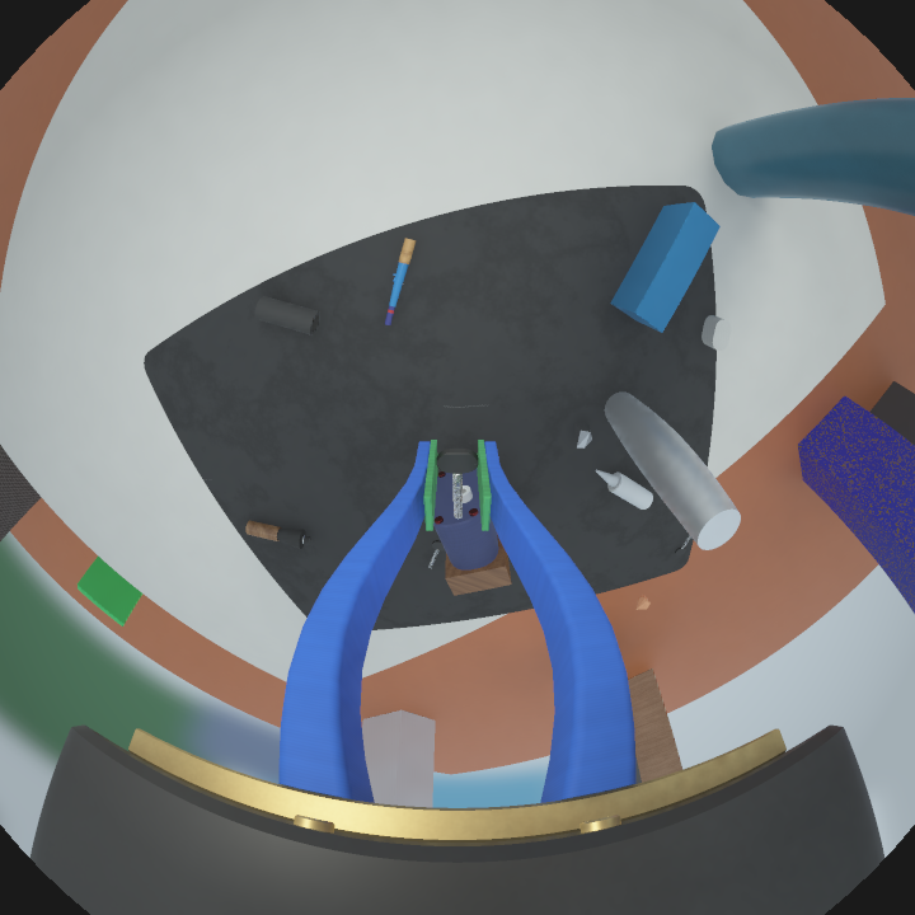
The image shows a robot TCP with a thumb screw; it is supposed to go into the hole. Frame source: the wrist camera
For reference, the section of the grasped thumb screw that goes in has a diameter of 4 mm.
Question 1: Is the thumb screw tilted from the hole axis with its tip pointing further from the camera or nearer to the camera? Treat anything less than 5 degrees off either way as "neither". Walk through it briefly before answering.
If it were straight, the thumb screw would be seen about 52° from end-on
It's seen about 35° from end-on
Its tail end leans 52 - 35 = 17° nearer to the camera, so its tip points further from the camera
Final answer: further

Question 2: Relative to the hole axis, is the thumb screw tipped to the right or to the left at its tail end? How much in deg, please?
12 degrees right

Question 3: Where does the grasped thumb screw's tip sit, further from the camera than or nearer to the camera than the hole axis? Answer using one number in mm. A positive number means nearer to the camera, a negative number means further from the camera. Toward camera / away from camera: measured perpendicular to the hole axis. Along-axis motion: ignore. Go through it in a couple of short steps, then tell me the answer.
Tip at [458, 515], hole at [461, 490]
Gap along the axis ≈ 12.0 mm
Pushed straight in, it lands at [465, 534]
Its miss has a component of 41.8 px nearer to the camera
Scale that way ≈ 1.24 px/mm
Offset = 41.8 / 1.24 = 33.7 mm
Final answer: +33.7
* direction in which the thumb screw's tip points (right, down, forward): [0.01, 0.70, 0.72]
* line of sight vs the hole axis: 55 degrees
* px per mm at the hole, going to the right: 1.9
